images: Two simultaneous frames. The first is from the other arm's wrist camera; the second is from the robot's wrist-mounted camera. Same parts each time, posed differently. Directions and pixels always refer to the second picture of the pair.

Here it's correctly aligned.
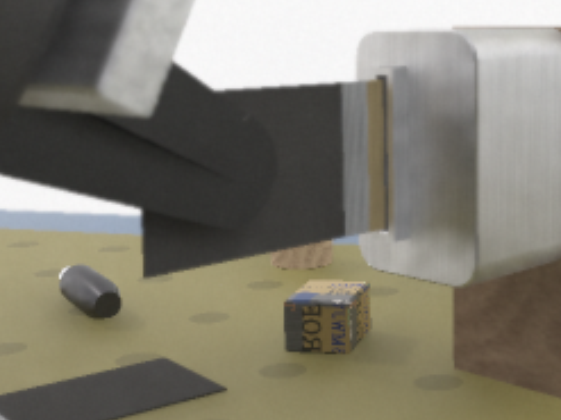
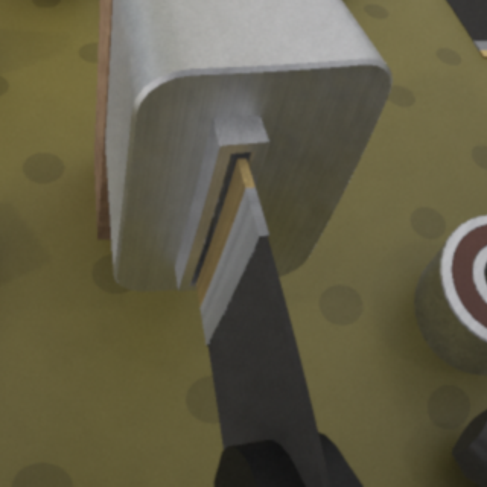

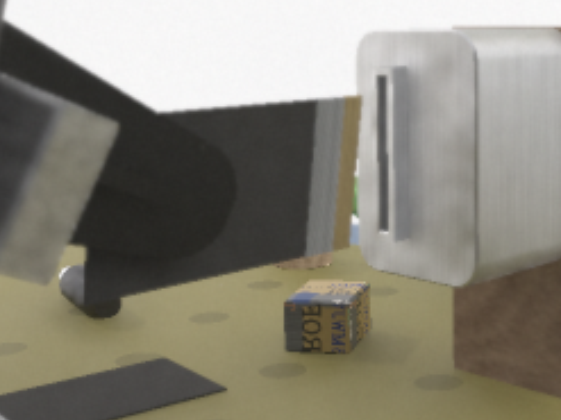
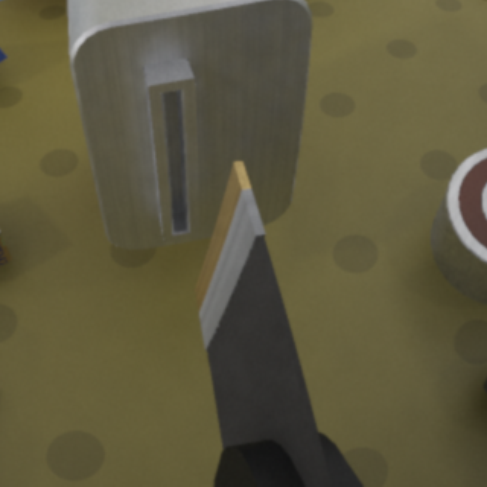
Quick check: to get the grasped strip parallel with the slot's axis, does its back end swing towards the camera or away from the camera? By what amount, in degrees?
0 deg
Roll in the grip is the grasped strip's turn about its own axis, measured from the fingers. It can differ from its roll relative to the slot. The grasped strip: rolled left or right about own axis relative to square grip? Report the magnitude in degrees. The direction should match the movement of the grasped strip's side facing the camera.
0 deg
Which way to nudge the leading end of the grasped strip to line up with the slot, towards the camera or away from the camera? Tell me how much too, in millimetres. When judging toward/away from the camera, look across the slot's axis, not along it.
Towards, 2 mm
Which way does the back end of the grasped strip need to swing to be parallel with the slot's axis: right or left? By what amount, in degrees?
Right, 1 deg
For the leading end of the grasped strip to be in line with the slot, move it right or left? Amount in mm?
Left, 3 mm

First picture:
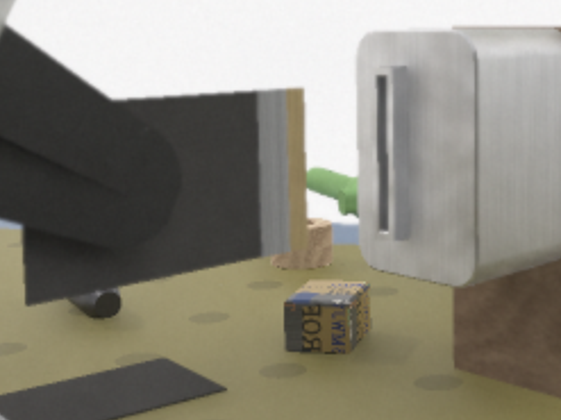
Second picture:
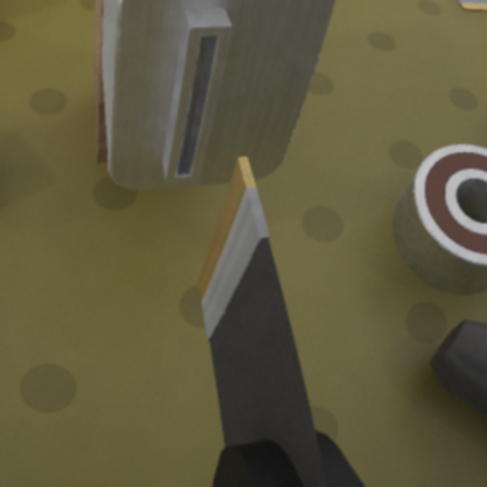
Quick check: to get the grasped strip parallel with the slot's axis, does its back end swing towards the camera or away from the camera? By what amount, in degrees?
0 deg
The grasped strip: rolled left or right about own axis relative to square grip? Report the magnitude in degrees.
Left, 1 deg
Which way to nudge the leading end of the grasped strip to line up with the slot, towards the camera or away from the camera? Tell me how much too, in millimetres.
0 mm
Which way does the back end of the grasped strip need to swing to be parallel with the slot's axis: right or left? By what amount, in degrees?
0 deg
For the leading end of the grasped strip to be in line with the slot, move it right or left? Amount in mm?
0 mm
